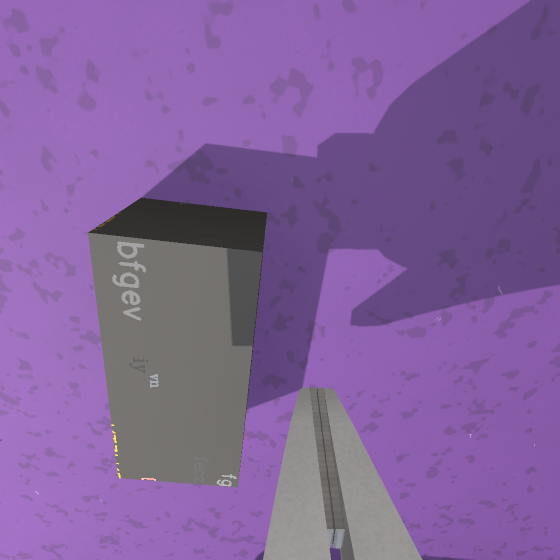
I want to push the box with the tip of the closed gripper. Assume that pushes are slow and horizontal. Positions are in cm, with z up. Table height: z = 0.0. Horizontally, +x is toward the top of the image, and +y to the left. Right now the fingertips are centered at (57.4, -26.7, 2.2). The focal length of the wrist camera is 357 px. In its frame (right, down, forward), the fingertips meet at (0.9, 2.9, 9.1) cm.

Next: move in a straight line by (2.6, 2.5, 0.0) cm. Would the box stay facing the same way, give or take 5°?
No.
